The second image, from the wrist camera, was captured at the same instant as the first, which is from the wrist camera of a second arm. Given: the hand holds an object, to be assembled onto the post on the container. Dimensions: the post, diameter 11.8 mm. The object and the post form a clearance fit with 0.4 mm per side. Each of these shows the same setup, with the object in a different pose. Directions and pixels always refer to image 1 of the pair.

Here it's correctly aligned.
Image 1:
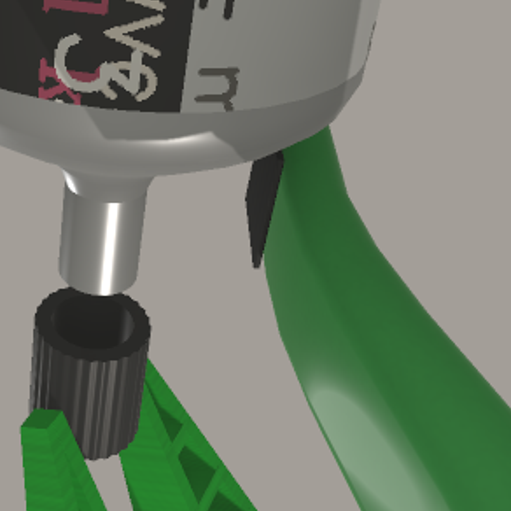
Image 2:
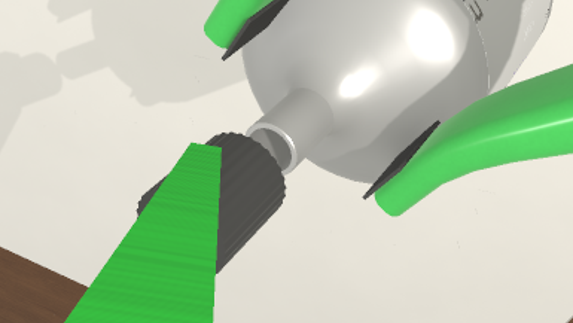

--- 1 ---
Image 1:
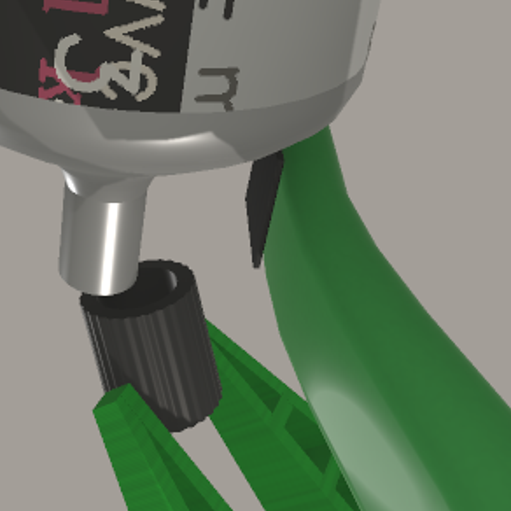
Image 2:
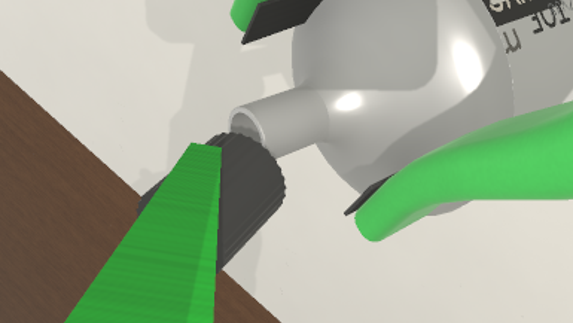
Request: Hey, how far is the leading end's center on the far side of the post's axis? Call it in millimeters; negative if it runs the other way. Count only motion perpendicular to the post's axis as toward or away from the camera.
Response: 1.9
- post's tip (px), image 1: (97, 271)

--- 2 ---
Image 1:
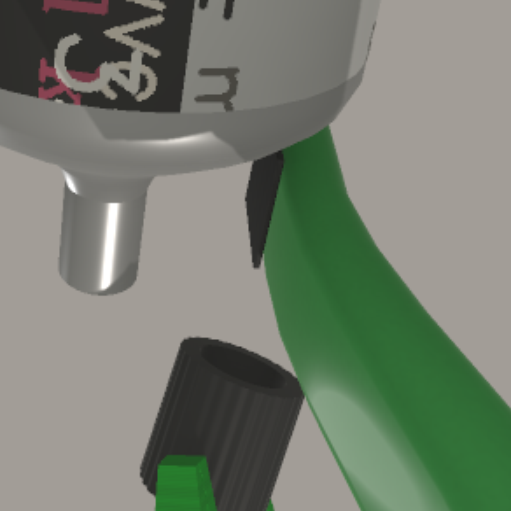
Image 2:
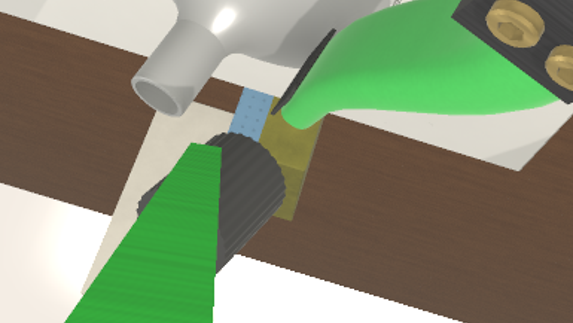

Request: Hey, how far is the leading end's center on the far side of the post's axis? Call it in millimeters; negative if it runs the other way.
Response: -6.9
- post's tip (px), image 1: (97, 271)

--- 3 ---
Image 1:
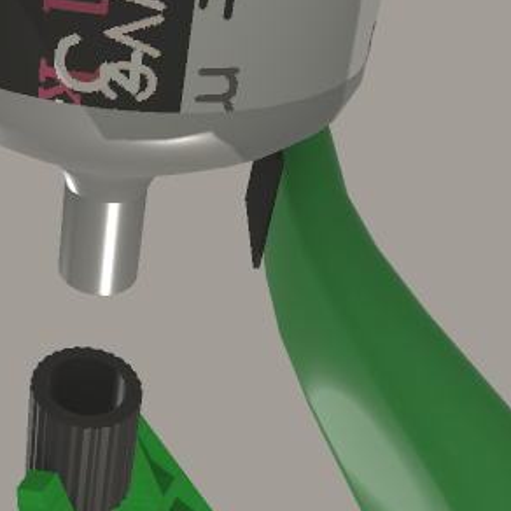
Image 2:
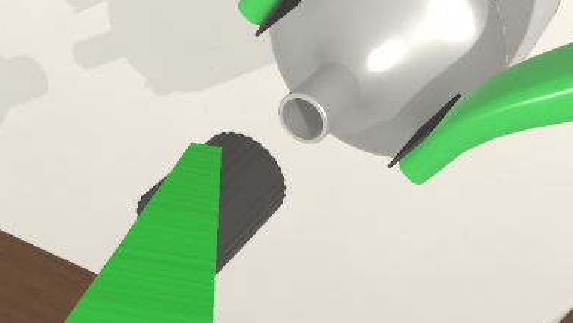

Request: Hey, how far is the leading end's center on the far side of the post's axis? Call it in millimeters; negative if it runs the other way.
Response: 0.0
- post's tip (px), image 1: (97, 271)

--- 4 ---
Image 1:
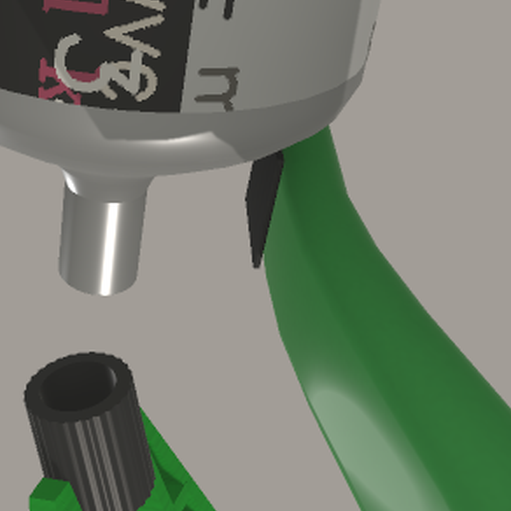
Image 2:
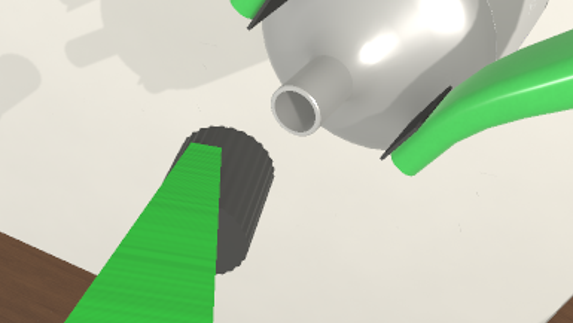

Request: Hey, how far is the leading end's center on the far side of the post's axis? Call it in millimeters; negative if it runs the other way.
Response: 0.7
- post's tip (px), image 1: (97, 271)
